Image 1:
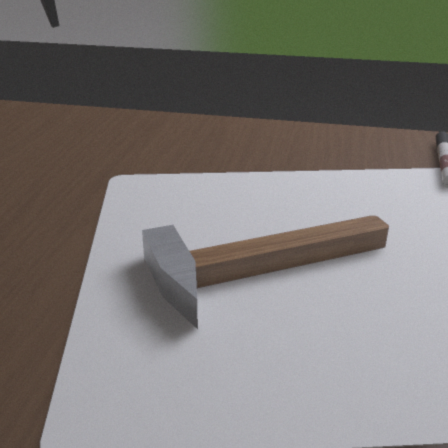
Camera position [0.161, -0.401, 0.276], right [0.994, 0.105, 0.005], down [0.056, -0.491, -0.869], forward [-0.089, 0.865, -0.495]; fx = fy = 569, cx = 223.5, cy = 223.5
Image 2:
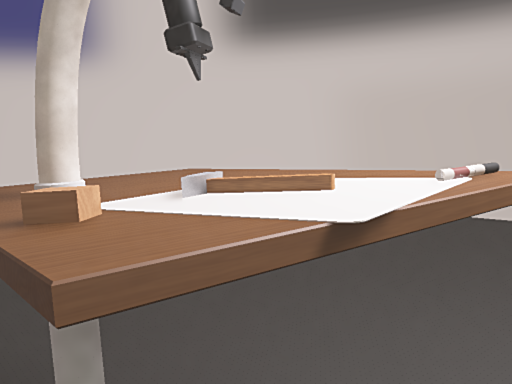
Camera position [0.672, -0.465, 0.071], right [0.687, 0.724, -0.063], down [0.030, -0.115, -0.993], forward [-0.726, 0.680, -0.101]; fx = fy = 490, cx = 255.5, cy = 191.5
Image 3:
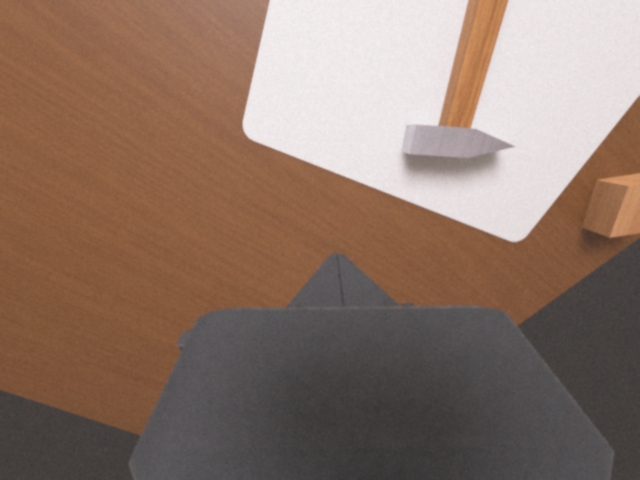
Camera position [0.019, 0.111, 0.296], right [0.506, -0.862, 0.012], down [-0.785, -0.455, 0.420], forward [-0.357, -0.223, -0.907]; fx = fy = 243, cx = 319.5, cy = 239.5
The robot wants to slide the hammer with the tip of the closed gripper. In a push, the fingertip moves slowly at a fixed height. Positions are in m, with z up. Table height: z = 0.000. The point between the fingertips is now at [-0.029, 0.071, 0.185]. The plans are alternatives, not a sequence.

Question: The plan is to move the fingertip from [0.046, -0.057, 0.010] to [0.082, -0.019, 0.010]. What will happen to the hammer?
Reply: It slides along with almost no turn.

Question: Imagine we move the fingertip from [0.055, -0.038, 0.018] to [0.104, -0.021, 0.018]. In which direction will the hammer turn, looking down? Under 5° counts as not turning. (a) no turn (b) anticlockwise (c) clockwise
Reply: b

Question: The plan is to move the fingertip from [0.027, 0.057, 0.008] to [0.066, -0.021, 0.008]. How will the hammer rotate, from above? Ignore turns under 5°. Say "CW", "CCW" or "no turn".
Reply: CCW

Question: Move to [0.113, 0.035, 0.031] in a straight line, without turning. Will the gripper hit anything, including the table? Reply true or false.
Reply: false

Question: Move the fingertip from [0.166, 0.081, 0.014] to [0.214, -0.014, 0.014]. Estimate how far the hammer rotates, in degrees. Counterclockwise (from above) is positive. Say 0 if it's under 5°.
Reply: -32

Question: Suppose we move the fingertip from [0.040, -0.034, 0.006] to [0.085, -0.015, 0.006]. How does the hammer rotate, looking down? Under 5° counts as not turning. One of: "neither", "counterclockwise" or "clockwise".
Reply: neither

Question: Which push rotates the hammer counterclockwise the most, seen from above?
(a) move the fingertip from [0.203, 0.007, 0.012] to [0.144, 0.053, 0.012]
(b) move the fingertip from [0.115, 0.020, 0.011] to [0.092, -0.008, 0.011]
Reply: (a)
